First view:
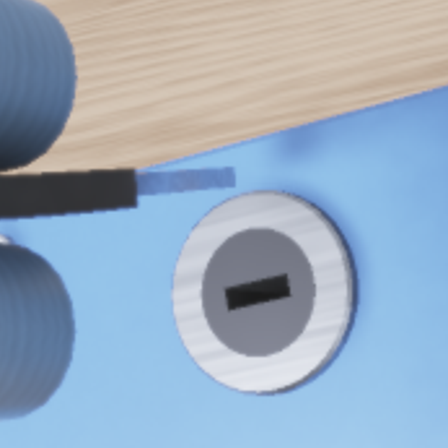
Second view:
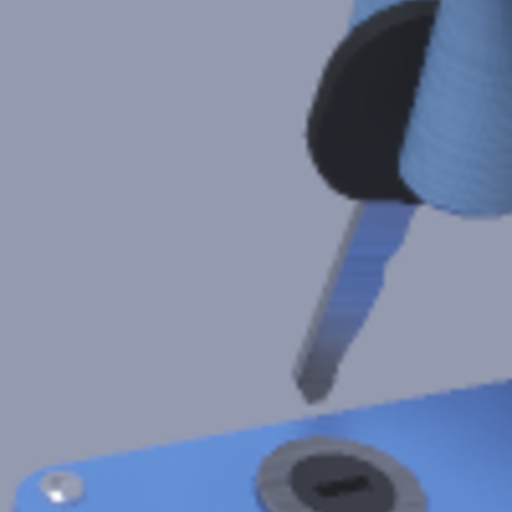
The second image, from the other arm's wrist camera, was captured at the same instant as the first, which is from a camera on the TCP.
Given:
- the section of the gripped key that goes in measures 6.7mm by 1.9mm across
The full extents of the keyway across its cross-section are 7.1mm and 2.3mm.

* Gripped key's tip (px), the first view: [225, 177]
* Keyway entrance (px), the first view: [257, 292]
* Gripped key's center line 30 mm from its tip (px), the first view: [52, 190]
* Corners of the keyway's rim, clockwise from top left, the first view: [224, 288], [287, 273], [291, 296], [228, 311]
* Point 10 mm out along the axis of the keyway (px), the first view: [206, 286]
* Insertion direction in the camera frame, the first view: [0.39, 0.02, 0.92]
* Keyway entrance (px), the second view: [343, 487]
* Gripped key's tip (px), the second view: [312, 397]
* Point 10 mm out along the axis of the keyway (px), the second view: [361, 417]
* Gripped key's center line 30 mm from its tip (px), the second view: [390, 200]
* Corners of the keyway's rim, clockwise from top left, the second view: [312, 486], [363, 475], [374, 487], [322, 498]
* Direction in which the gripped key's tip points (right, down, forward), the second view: [-0.29, 0.70, 0.65]
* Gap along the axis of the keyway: 4.9 mm
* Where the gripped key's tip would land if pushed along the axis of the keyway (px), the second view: [304, 431]
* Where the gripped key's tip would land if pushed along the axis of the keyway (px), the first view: [250, 183]

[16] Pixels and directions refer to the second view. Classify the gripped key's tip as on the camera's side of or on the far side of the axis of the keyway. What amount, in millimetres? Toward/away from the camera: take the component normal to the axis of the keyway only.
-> Far side, 9.0 mm

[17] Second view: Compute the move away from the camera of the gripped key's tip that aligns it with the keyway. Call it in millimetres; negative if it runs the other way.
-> -9.0

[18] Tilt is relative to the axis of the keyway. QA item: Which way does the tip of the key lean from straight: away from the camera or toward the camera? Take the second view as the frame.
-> The tip leans 6.6° away from the camera.

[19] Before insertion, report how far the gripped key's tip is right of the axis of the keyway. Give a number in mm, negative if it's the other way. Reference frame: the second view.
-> -6.0

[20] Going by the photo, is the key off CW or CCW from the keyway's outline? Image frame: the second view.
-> It's off 10.5° CW.

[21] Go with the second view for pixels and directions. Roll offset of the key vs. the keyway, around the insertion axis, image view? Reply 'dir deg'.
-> cw 10.5

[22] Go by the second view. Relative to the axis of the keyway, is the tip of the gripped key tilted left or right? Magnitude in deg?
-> Left, 5.8 degrees

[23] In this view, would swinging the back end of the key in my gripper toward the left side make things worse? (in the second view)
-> No

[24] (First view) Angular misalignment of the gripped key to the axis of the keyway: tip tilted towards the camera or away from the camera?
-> Away

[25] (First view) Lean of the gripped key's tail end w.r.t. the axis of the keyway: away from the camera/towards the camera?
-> Towards
